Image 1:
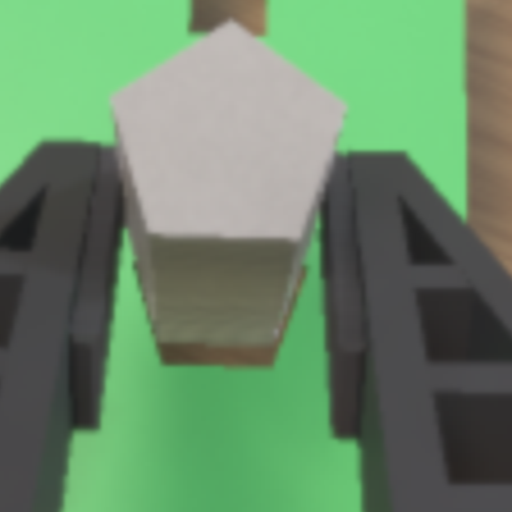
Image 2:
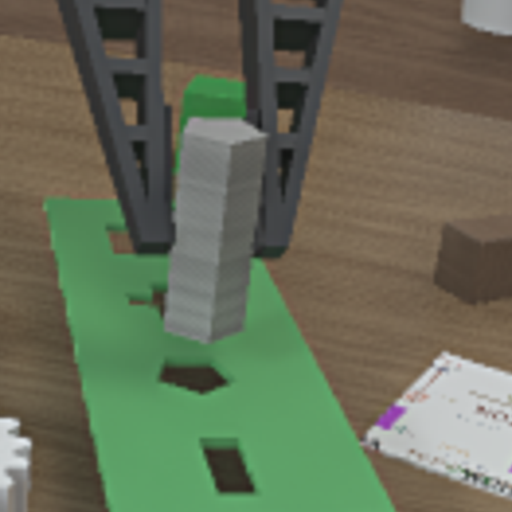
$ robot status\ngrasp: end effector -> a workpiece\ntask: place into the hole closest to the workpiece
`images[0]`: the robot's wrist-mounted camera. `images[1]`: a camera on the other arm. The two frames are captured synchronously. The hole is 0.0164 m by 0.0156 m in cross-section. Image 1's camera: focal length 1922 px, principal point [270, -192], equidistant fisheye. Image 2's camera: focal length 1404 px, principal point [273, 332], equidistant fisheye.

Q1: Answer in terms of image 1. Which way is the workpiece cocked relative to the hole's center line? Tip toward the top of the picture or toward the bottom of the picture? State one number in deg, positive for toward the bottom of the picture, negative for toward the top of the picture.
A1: 0
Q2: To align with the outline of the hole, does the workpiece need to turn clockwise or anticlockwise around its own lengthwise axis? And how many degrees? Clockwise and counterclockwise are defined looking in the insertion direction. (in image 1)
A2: 0°
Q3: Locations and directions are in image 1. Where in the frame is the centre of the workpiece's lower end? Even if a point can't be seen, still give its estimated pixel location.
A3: [218, 267]
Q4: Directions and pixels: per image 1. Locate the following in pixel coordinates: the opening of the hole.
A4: [219, 292]
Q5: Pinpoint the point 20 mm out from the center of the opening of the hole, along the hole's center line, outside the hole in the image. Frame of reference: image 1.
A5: [220, 242]
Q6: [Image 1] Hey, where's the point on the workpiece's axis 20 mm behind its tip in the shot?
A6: [222, 211]
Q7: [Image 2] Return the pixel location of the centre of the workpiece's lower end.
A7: [201, 325]
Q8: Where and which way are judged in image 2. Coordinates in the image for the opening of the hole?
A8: [195, 374]
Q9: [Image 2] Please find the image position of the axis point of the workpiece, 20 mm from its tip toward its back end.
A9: [211, 230]
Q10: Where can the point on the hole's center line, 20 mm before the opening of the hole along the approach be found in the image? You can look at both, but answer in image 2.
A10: [205, 282]
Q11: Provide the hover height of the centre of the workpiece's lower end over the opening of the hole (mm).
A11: 11
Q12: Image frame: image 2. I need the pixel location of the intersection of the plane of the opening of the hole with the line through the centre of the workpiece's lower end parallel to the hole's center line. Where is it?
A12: [195, 373]
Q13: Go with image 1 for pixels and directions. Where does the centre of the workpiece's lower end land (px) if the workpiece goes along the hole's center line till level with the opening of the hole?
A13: [217, 293]
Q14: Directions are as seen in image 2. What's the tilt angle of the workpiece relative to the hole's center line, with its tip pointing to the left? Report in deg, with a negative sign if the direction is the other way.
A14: -1
